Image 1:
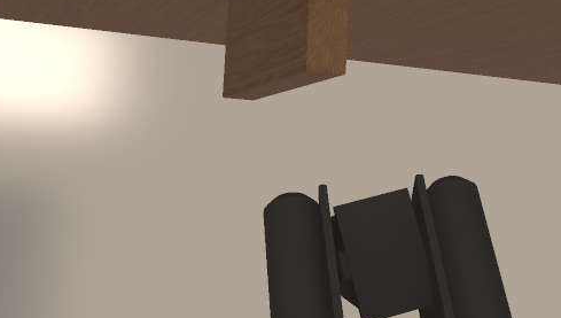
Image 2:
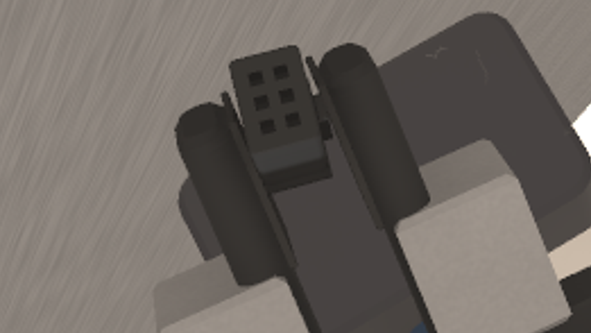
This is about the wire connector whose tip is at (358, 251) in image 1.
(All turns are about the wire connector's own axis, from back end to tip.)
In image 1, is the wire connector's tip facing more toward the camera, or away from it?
away
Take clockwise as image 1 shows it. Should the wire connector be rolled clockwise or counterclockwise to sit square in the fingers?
clockwise
